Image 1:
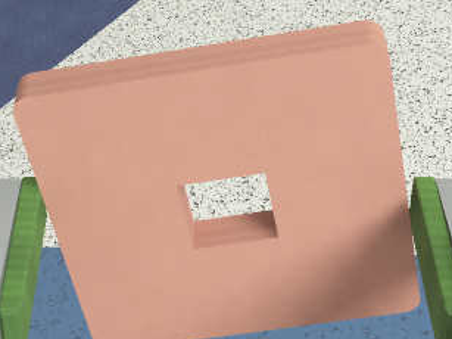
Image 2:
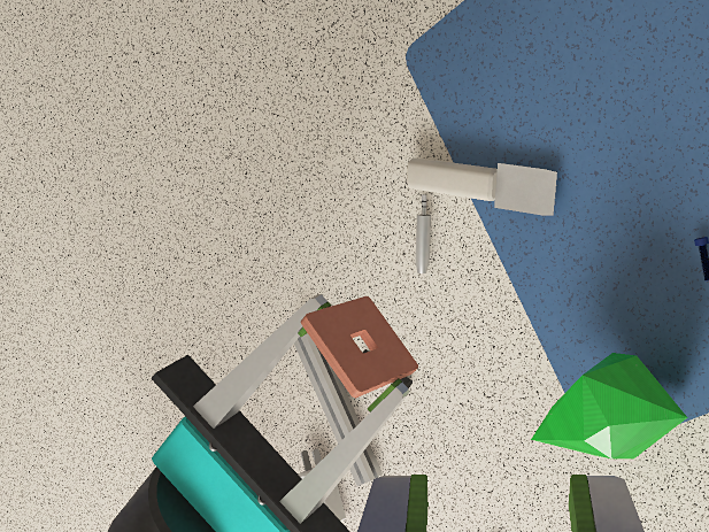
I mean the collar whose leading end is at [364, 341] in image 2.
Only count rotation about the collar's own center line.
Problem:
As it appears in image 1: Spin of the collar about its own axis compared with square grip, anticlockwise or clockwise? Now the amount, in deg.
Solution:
anticlockwise, 11°
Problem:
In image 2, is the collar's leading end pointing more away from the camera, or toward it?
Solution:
toward
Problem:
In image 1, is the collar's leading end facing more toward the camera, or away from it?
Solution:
away
